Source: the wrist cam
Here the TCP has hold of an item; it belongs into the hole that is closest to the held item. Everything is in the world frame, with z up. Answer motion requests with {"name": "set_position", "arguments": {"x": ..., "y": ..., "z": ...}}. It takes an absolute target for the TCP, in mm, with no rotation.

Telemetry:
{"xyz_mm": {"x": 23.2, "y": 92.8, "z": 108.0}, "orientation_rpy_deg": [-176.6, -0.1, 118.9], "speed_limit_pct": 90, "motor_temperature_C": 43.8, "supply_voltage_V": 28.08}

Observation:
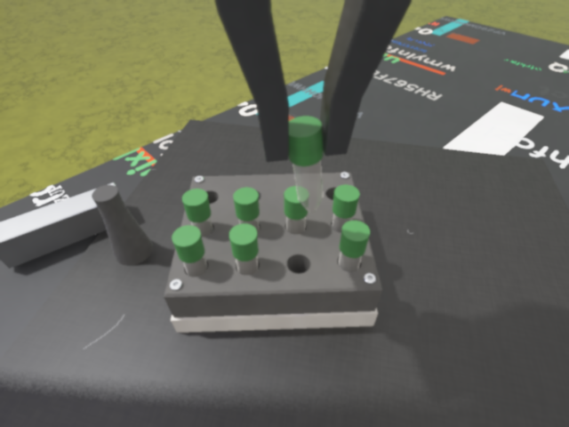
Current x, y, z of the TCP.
{"x": 23.2, "y": 92.8, "z": 108.0}

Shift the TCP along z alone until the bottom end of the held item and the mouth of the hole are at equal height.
{"name": "set_position", "arguments": {"x": 23.2, "y": 92.8, "z": 70.3}}
